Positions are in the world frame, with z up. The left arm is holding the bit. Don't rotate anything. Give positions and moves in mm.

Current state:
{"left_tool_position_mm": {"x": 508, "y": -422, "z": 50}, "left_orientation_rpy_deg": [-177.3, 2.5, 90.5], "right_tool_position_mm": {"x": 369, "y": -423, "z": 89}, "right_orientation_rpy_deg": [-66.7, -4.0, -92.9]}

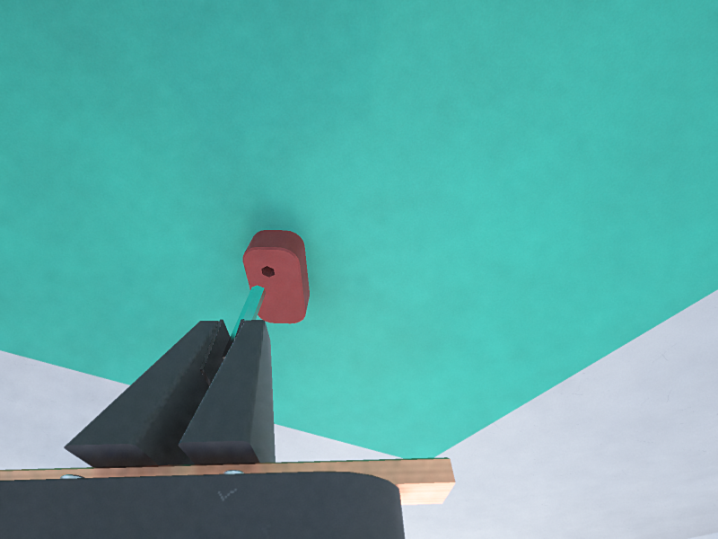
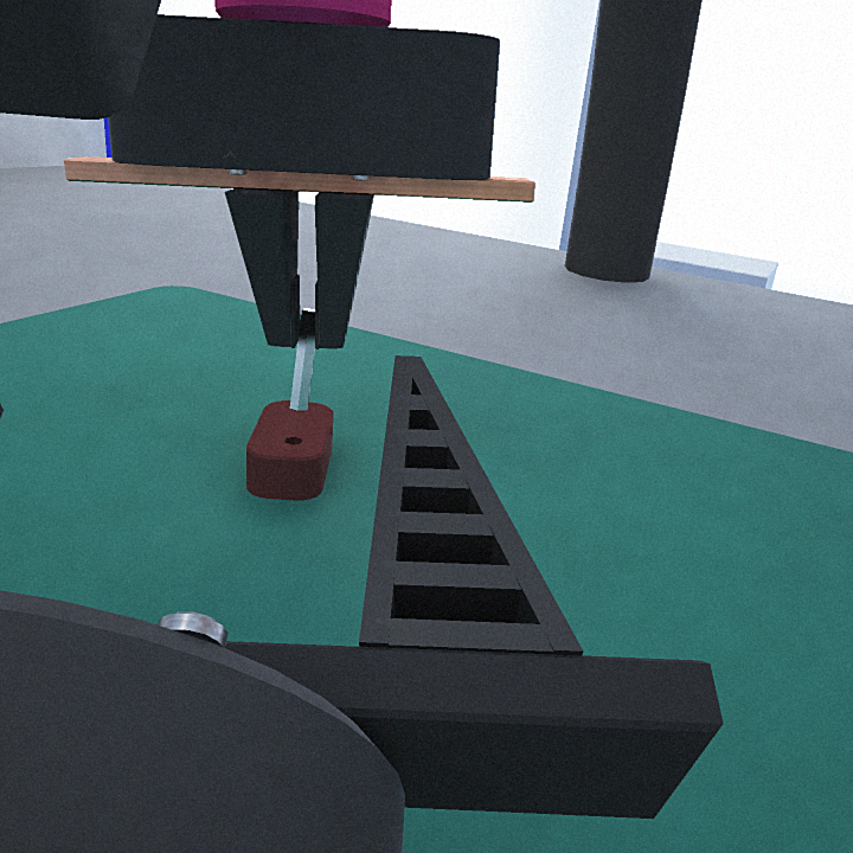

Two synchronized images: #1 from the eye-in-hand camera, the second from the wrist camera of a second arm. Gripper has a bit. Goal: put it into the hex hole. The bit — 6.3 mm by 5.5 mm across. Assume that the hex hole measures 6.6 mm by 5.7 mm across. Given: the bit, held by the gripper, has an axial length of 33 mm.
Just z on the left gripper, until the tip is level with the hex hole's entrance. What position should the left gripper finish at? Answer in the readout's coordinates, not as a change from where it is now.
{"x": 508, "y": -422, "z": 39}
